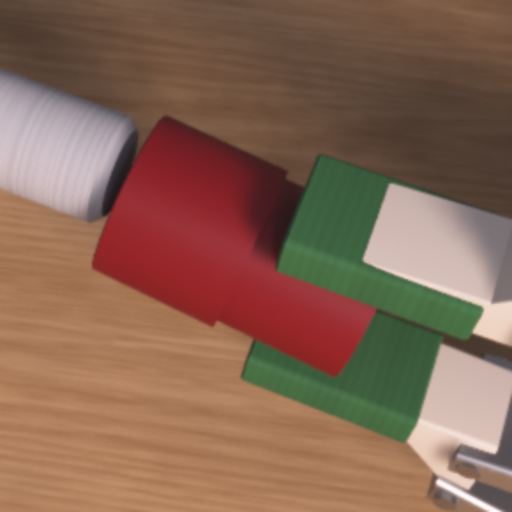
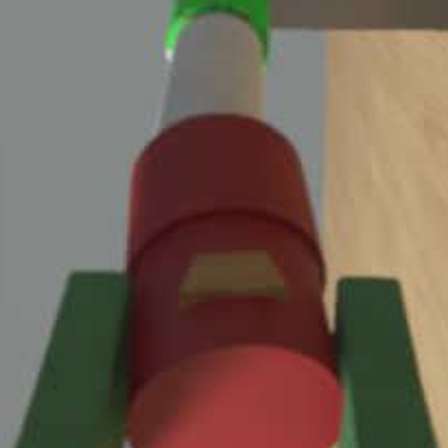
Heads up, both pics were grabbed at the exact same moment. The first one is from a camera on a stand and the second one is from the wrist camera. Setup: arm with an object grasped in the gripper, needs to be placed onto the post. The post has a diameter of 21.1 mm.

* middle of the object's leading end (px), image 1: (128, 192)
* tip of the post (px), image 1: (120, 173)
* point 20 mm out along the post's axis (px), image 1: (222, 212)
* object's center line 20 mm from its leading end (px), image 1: (227, 238)
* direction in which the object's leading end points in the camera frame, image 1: [-0.89, -0.43, 0.16]
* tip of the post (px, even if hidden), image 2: (205, 167)
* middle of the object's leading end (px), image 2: (217, 183)
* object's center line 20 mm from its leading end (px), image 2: (224, 264)
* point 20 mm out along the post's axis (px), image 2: (197, 244)
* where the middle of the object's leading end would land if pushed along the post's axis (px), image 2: (218, 174)
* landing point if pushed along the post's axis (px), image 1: (116, 187)

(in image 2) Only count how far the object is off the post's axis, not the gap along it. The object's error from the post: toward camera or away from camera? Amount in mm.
Away from camera, 1.3 mm.

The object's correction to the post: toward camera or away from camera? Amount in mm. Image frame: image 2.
Toward camera, 1.3 mm.

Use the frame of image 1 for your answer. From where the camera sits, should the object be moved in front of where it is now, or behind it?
in front

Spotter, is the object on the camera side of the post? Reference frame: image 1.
No
